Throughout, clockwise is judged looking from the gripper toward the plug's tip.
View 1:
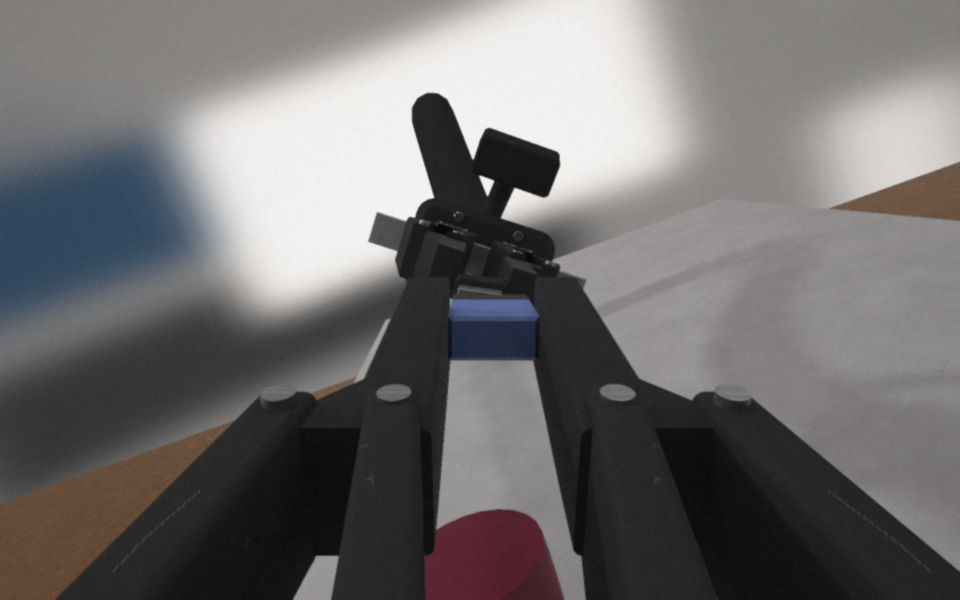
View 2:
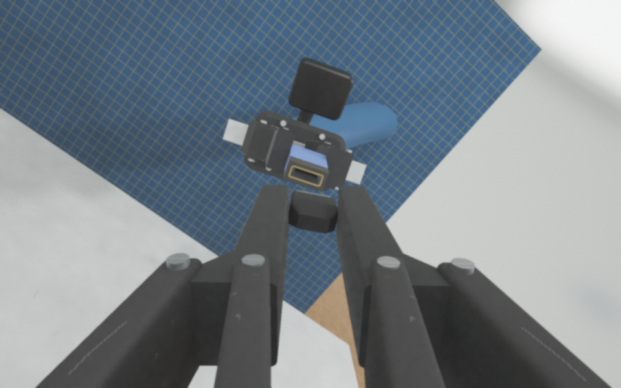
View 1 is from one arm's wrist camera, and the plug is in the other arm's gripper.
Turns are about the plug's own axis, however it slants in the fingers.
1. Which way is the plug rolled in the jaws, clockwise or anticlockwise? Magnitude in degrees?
Clockwise, 9.9°
